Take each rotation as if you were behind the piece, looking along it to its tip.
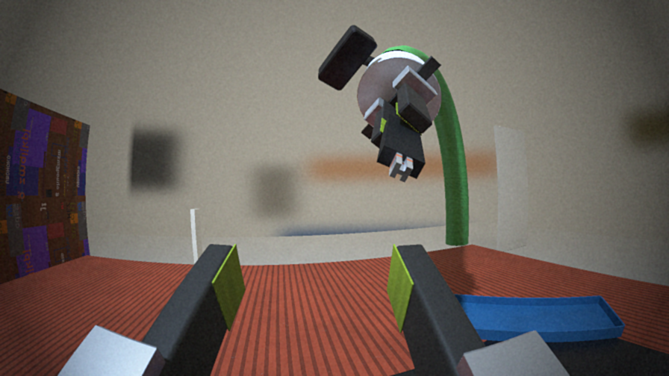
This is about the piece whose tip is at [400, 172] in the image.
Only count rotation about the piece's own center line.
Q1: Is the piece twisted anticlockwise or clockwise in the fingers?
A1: Clockwise
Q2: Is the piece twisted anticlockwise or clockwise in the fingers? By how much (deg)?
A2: Clockwise, 19°
